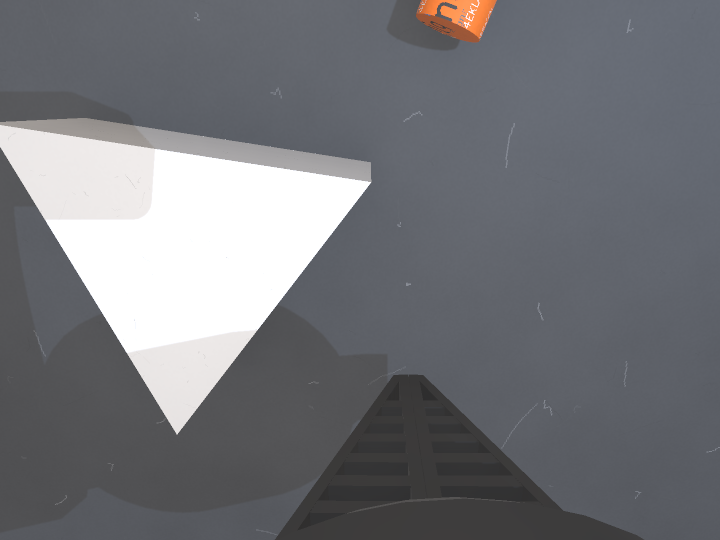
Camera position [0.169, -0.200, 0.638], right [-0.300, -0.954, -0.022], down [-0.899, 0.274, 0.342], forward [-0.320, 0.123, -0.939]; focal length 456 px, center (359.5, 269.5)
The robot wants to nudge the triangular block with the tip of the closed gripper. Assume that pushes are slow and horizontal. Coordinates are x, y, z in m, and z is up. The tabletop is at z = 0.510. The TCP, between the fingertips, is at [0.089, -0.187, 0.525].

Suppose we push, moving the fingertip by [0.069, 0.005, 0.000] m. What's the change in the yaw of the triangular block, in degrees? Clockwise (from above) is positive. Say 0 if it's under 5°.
-32

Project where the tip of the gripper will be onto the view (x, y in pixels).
[312, 174]

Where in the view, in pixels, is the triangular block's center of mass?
[205, 240]

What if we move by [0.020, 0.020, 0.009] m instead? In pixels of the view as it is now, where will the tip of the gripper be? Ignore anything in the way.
[317, 376]

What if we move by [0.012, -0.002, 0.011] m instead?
[408, 383]

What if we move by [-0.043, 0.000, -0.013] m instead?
[437, 474]
